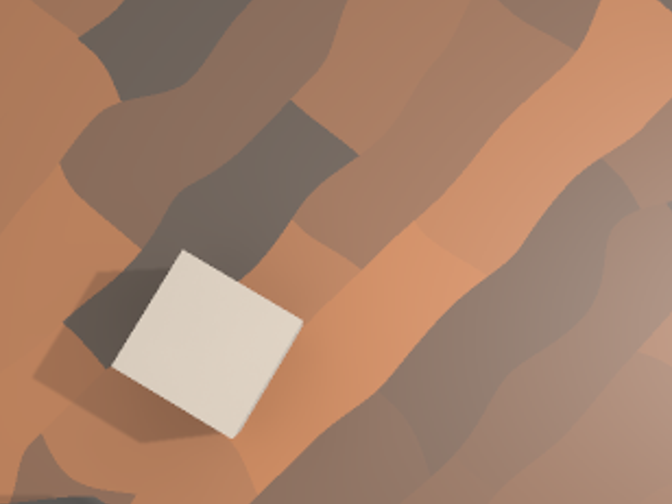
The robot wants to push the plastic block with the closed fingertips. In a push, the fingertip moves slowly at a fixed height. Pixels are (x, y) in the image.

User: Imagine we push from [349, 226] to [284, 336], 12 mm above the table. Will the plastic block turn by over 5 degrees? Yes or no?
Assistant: Yes
